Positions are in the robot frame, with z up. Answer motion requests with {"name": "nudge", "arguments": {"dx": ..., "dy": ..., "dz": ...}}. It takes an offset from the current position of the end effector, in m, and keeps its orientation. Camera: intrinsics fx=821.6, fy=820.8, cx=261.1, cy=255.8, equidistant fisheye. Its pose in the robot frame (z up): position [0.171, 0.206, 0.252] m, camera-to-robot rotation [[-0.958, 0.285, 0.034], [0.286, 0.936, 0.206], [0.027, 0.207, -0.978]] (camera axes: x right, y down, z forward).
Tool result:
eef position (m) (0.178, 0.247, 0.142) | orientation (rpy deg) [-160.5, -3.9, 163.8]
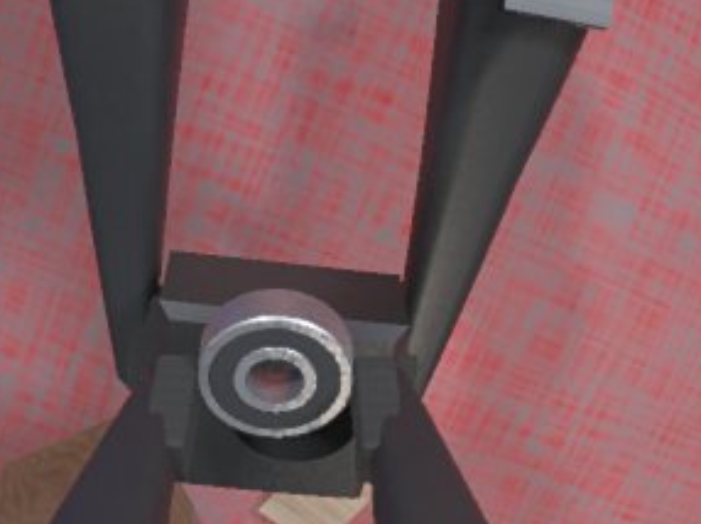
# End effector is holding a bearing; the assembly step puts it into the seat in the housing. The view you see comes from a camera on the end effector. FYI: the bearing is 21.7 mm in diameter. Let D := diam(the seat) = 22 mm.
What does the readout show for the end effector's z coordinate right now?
0.142
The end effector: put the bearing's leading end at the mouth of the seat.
{"name": "nudge", "arguments": {"dx": 0.001, "dy": 0.017, "dz": -0.014}}
